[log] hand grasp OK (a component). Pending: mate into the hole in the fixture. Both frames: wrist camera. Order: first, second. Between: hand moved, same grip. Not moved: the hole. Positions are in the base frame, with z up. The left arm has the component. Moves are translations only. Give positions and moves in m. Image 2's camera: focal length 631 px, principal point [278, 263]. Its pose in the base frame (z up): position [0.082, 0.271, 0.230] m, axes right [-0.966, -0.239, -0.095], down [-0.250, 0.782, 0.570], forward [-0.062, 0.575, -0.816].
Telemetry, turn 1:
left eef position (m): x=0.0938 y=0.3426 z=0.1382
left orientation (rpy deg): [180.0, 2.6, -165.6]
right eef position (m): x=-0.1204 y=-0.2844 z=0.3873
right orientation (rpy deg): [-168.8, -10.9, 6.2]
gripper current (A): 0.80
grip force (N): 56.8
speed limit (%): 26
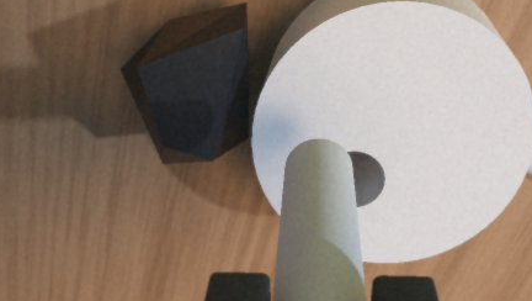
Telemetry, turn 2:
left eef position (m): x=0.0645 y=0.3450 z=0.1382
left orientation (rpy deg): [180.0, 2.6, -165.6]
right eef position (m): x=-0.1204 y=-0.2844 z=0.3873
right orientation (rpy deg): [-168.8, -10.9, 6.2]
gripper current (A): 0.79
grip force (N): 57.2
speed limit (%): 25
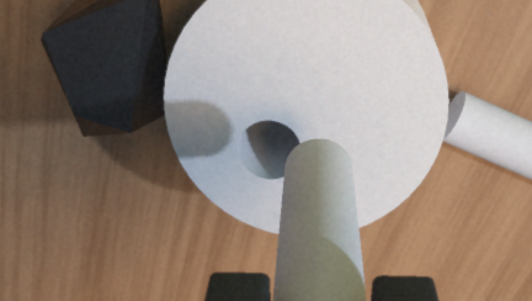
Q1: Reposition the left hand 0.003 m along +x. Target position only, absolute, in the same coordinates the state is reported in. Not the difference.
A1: x=0.0675 y=0.3450 z=0.1382
